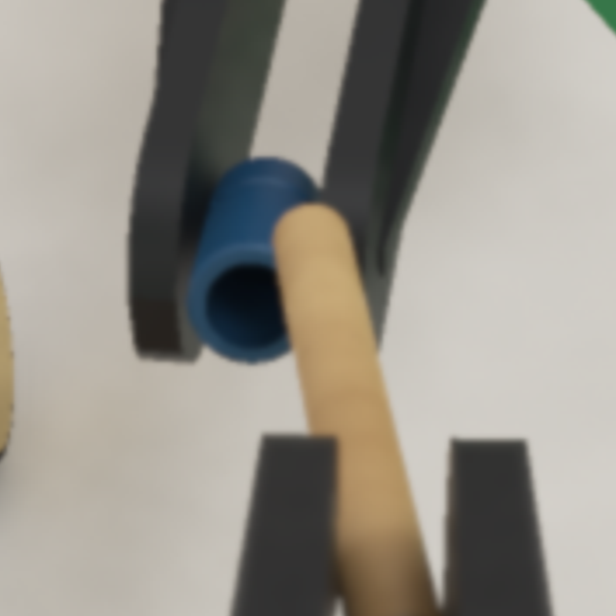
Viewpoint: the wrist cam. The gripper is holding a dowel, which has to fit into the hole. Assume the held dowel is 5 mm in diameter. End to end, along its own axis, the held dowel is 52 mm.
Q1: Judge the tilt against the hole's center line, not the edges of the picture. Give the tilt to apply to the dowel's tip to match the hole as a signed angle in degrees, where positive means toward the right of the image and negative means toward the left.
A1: +8°
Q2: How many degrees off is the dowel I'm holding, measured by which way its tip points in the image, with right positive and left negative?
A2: -8°
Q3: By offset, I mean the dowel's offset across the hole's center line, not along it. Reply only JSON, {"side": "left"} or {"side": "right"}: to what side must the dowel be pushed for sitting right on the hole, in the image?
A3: {"side": "left"}
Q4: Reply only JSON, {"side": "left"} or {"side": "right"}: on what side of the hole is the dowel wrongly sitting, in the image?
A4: {"side": "right"}
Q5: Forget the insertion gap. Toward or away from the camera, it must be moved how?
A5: Away from the camera
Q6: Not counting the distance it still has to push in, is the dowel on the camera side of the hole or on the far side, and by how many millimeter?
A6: On the camera side, 6.4 mm.
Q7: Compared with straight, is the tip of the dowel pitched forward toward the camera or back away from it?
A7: The tip is pitched forward toward the camera.
